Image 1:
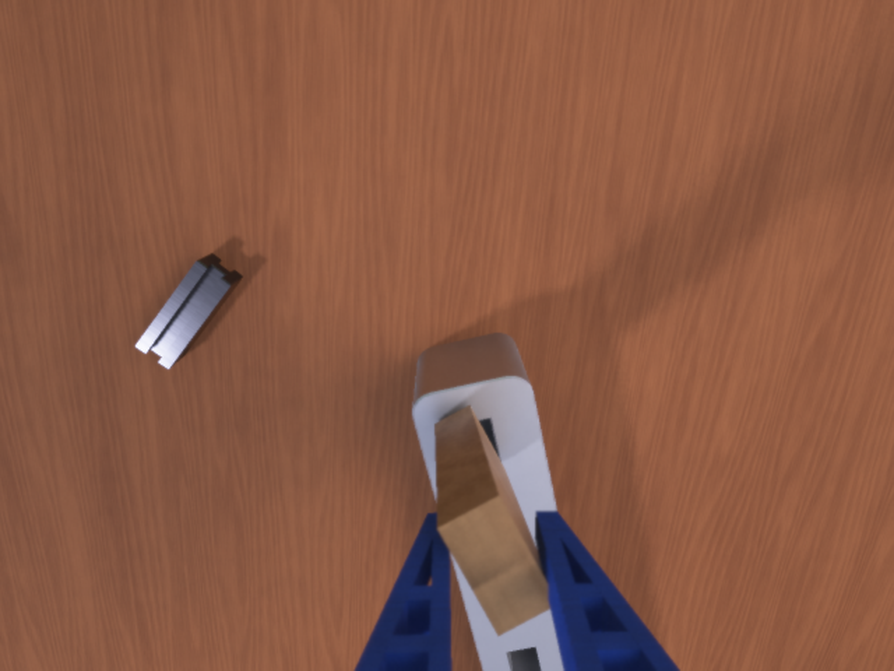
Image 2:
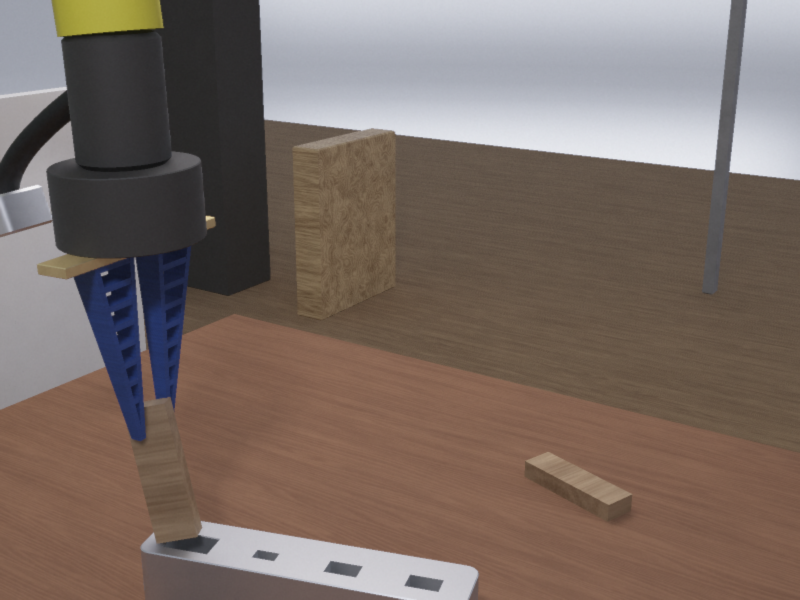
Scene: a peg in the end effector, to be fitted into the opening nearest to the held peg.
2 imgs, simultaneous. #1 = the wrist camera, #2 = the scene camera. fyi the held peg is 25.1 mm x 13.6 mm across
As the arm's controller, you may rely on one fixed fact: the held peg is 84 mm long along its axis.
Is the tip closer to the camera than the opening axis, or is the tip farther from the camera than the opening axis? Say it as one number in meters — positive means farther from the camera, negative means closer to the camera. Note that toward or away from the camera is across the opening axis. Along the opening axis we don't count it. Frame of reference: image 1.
-0.0076
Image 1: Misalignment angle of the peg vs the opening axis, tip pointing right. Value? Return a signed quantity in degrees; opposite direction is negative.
-2
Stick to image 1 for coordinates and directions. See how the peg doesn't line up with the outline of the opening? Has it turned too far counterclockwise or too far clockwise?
counterclockwise
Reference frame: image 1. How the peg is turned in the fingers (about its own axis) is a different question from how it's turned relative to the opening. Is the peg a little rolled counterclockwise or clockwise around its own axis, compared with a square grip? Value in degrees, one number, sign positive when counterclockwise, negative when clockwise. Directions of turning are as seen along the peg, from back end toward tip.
28
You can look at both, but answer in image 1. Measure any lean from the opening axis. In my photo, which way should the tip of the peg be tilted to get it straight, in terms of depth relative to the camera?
Toward the camera
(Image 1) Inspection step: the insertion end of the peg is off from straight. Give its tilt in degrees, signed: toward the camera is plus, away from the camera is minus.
-13°
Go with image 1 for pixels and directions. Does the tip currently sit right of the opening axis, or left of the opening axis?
Left
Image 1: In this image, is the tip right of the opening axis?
No
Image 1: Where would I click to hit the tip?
[469, 446]
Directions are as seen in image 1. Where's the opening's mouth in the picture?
[474, 460]
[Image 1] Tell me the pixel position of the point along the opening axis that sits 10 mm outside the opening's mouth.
[476, 476]
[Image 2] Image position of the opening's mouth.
[191, 542]
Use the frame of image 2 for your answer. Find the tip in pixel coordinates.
[179, 535]
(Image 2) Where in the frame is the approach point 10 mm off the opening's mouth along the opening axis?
[190, 527]
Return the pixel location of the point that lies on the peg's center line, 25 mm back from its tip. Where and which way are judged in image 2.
[170, 497]
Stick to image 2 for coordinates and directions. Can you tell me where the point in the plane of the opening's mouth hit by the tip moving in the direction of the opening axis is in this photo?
[180, 540]
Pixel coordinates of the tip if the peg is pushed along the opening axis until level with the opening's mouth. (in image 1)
[469, 441]
